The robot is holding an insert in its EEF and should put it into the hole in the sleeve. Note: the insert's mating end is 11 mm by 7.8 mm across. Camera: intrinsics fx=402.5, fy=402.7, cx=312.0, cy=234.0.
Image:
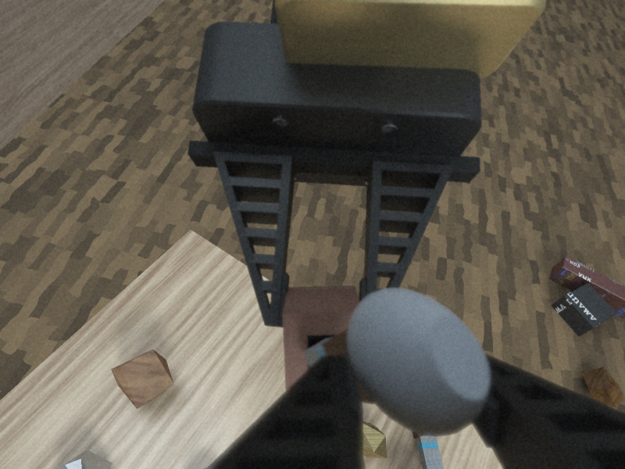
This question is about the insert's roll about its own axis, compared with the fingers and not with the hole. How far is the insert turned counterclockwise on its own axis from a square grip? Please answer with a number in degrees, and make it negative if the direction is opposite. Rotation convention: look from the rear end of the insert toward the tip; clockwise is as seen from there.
27

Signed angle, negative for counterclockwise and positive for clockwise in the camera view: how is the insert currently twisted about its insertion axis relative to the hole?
-23°

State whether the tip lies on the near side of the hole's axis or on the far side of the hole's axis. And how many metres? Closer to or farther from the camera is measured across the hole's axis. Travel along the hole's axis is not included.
Far side, 0.0002 m

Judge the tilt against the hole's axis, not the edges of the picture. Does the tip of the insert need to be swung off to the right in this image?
Yes.

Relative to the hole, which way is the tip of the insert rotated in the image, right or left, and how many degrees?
Left, 19 degrees

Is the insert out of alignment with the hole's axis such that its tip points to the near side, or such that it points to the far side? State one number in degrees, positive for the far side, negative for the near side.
28

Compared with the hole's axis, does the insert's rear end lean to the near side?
Yes

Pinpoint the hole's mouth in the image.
(323, 355)

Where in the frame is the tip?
(322, 363)

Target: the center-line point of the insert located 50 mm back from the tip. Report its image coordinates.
(416, 359)

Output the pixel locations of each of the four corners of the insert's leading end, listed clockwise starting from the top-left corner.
(303, 352), (324, 340), (341, 373), (320, 387)

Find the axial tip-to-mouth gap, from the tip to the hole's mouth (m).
0.0044 m

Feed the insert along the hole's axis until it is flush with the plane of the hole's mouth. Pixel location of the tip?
(322, 355)
